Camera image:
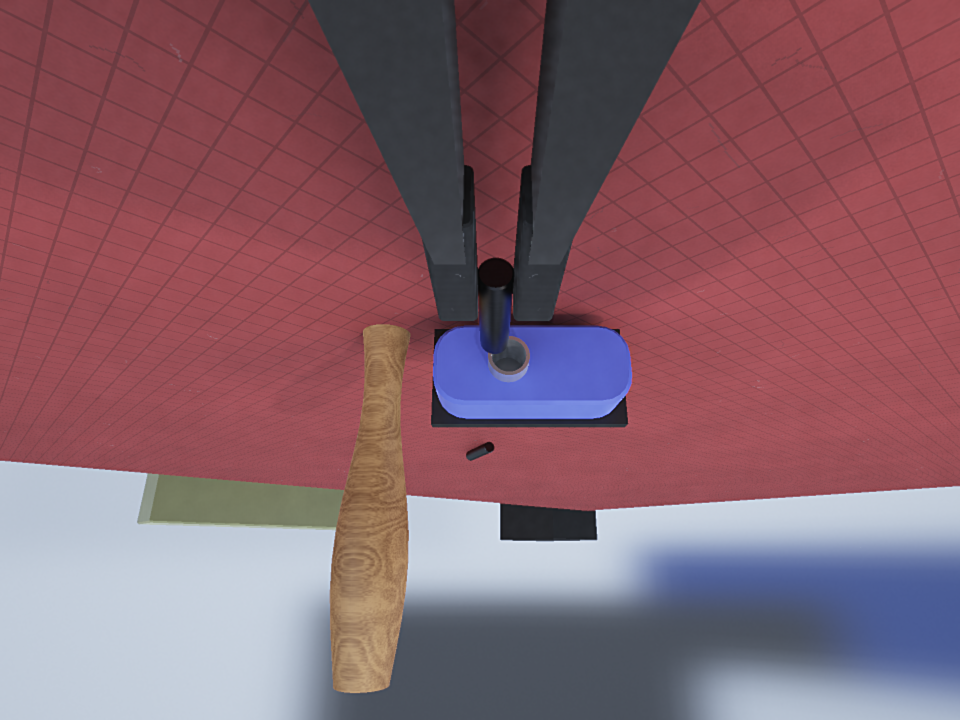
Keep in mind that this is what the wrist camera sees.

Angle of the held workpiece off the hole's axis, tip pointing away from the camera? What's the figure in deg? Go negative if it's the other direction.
0
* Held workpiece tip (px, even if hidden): (494, 341)
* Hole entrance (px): (508, 355)
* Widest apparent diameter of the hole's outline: 35 px
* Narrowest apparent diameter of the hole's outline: 32 px
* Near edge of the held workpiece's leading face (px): (493, 353)
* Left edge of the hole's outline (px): (491, 354)
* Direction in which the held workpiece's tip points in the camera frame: [0.00, 0.34, 0.94]
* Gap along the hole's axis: 12.6 mm
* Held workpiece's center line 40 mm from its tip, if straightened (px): (495, 282)
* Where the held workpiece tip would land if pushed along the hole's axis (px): (494, 354)
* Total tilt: 0°
